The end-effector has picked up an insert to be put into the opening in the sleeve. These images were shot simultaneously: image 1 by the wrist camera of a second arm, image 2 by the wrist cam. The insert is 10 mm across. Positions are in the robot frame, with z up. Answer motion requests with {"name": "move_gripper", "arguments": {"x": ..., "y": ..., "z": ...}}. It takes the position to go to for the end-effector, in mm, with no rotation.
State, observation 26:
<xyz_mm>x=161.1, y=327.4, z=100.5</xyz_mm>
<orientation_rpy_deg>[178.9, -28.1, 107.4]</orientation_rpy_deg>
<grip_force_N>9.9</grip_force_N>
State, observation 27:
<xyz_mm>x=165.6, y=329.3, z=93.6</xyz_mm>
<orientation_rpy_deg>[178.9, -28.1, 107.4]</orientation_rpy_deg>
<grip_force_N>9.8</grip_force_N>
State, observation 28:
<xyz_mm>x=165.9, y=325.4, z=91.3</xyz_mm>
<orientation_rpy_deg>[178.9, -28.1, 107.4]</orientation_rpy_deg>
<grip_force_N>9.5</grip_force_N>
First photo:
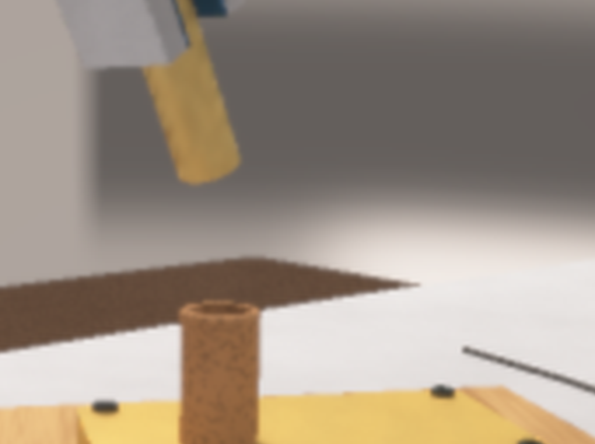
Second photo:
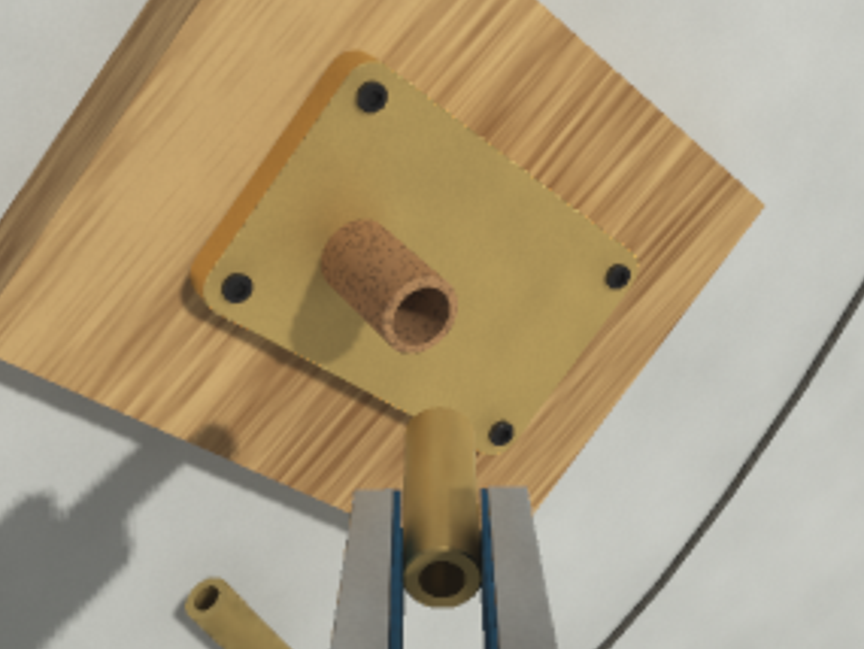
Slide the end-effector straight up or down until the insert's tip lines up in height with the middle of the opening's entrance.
{"name": "move_gripper", "arguments": {"x": 165.9, "y": 325.4, "z": 66.6}}
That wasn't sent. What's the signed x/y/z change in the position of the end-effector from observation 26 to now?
x=4.8, y=-2.0, z=-9.2
